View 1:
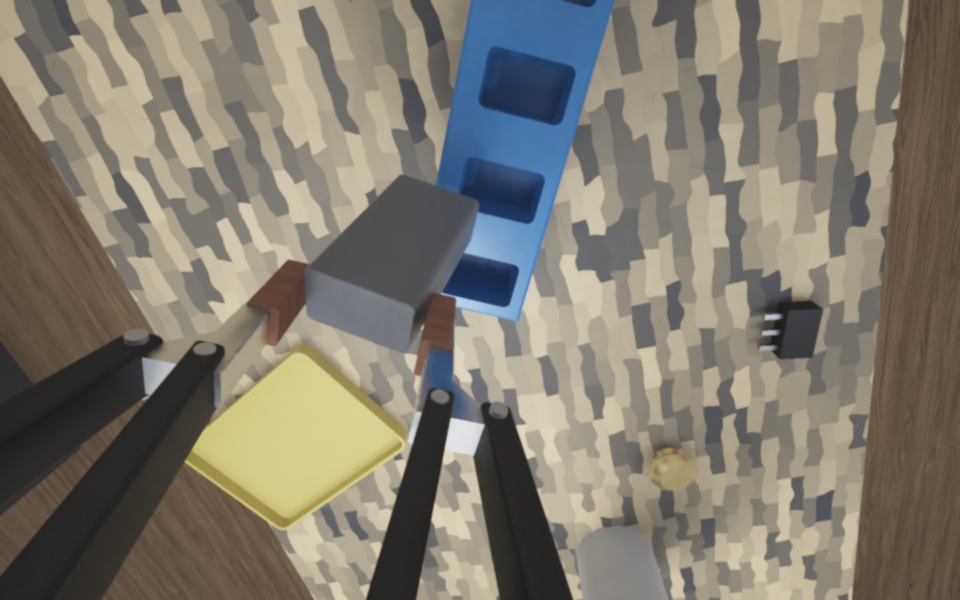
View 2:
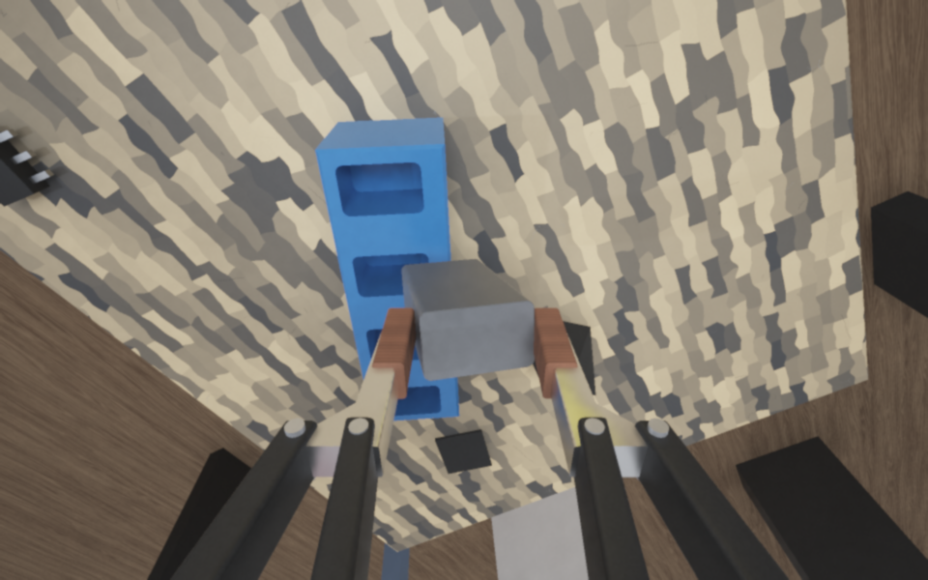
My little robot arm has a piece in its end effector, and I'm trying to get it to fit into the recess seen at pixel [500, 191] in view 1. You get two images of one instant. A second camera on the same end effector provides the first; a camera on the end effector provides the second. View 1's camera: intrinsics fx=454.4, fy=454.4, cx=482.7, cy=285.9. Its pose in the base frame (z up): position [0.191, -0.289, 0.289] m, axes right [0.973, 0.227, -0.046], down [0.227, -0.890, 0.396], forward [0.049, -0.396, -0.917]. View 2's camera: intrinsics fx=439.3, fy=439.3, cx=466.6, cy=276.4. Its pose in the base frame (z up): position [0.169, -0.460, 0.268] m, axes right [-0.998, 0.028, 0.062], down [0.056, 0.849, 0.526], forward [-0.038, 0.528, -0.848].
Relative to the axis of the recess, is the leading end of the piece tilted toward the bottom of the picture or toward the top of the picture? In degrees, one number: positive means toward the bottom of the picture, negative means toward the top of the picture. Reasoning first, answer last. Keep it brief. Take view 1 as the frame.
Leading end at (435, 209)
50 mm back along its center line: (387, 273)
If it were straight, that would be at (414, 243)
The difference has a component of 33.1 px toward the bottom of the picture
At about 2.63 px/mm, that's 33.1 / 2.63 = 12.6 mm
Its back end leans asin(12.6 / 50) = 15° that way, so its leading end points toward the top of the picture
Final answer: -15
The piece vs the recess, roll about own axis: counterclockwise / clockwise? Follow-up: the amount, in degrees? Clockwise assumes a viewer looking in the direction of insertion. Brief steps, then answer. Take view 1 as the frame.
Across its leading end, its midline runs from (395, 195) to (475, 223)
Matched to the recess, that would run from (395, 196) to (475, 222)
So it's rolled about 2° clockwise
Final answer: 2° clockwise
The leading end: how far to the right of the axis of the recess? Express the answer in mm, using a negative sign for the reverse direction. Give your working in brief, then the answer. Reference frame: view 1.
Leading end at (435, 209), recess at (500, 191)
Gap along the axis ≈ 27.1 mm
Pushed straight in, it lands at (443, 196)
Its miss has a component of 57.3 px left
Scale that way ≈ 1.98 px/mm
Offset = 57.3 / 1.98 = 28.9 mm
Final answer: -28.9
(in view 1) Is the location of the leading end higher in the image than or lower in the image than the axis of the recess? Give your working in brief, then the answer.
Leading end at (435, 209), recess at (500, 191)
Gap along the axis ≈ 27.1 mm
Pushed straight in, it lands at (443, 196)
Its miss has a component of 5.5 px toward the bottom of the picture
Scale that way ≈ 1.99 px/mm
Offset = 5.5 / 1.99 = 2.8 mm
Final answer: lower
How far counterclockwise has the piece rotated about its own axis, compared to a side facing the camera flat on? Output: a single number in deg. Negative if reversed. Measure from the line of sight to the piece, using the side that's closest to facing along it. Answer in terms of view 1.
23
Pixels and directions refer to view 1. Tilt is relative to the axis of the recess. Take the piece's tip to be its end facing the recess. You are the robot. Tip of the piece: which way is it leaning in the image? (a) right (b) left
a
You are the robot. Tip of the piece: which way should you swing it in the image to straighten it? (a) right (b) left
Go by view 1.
b
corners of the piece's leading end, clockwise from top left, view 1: (398, 172), (480, 200), (470, 244), (393, 217)
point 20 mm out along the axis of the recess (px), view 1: (499, 200)
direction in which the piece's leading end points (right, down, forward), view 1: [0.28, -0.60, 0.75]
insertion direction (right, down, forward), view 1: [0.05, -0.40, 0.92]
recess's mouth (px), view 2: (392, 275)
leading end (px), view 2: (442, 285)
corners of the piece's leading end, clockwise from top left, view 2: (401, 265), (480, 258), (481, 304), (405, 313)
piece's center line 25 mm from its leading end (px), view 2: (452, 300)
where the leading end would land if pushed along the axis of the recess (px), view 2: (442, 258)
